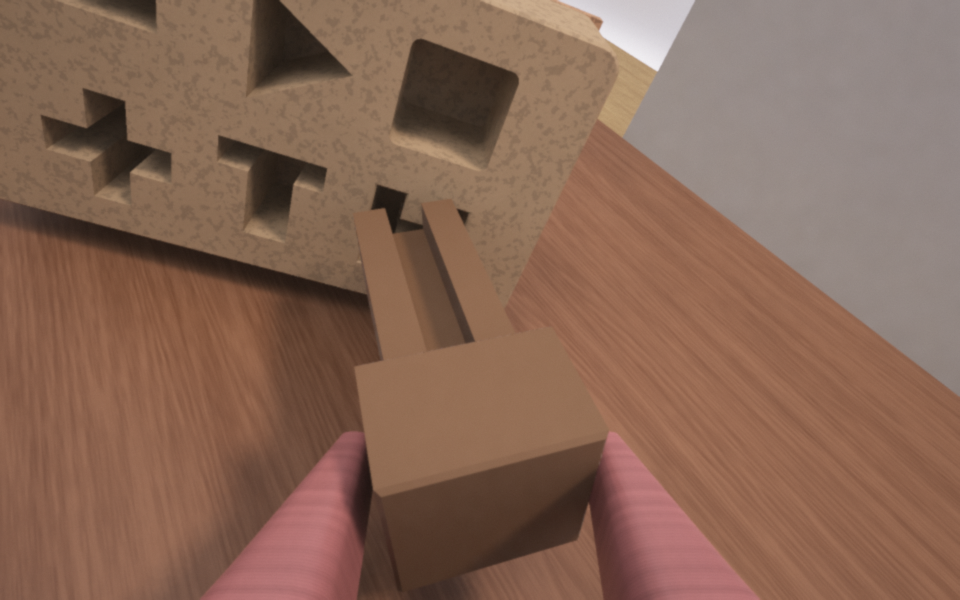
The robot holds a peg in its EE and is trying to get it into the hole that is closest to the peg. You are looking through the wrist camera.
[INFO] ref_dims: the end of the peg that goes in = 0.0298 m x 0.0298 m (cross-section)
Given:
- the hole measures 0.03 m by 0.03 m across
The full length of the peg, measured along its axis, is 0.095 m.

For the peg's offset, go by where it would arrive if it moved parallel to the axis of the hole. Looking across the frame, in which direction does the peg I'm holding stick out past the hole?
To the left.
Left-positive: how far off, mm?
1.3 mm
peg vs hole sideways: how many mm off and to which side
1.3 mm, left
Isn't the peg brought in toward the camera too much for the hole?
Yes
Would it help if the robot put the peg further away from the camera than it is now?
Yes
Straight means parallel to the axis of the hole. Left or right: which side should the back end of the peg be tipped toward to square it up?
Left
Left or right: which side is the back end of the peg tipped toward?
Right
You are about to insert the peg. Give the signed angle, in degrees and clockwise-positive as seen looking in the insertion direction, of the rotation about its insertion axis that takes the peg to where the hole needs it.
+19.1°
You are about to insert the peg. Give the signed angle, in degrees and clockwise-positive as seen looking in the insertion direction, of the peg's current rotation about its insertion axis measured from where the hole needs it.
-19.1°
